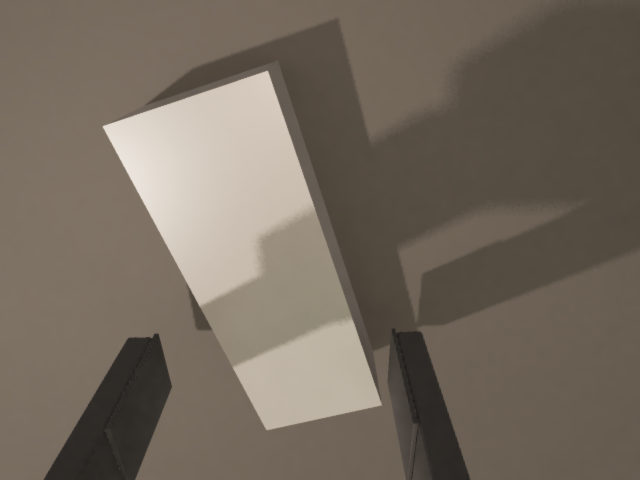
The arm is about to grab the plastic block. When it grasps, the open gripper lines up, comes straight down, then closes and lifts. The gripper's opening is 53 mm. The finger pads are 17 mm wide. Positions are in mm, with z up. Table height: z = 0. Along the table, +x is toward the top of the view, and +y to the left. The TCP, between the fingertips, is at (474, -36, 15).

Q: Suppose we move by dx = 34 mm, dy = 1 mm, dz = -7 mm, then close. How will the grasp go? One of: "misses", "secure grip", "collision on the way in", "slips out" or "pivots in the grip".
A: secure grip

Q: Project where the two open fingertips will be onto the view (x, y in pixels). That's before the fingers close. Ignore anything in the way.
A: (143, 219) and (389, 214)

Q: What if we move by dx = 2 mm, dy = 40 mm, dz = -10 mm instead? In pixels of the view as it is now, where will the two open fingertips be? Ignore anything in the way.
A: (21, 327) and (228, 323)
